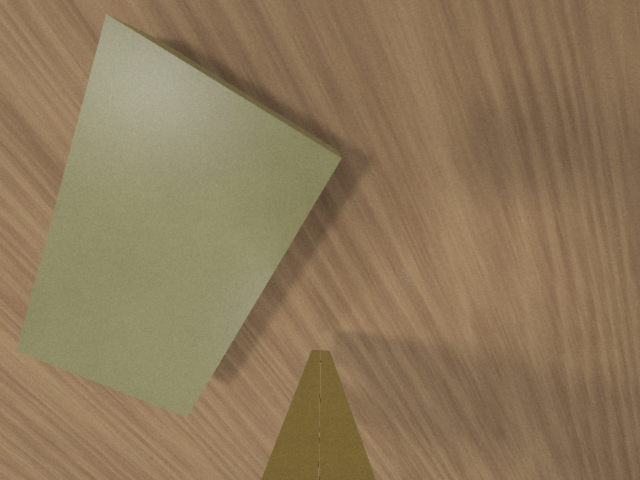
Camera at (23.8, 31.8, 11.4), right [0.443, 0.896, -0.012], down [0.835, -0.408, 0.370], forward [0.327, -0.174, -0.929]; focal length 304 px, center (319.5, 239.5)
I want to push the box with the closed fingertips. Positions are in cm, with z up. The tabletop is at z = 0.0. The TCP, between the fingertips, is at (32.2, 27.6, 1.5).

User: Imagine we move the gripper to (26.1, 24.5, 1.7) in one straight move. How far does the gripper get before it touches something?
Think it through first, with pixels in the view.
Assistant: Path of the gripper's tip: (320, 363) to (169, 277)
Height above the table: 1.5 cm to 1.7 cm
After 3.0 cm, a finger hits the box at (242, 321).
Answer: About 3.0 cm
